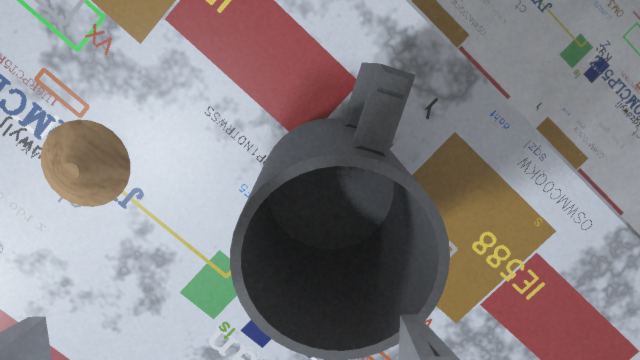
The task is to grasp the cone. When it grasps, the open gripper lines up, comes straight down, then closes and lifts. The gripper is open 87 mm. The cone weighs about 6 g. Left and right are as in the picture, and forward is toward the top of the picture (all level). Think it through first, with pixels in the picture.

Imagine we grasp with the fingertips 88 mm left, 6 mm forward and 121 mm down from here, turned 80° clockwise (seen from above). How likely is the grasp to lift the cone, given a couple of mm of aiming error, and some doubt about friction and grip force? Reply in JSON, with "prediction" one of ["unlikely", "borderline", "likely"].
Open fingertips: (59, 105) and (111, 276)
Their height above the table: 9 mm
Way in: clear.
The fingers overlap it by 8 mm from their tips.
They meet a corner or a slope.
That's too steep for friction to hold.
Answer: {"prediction": "unlikely"}
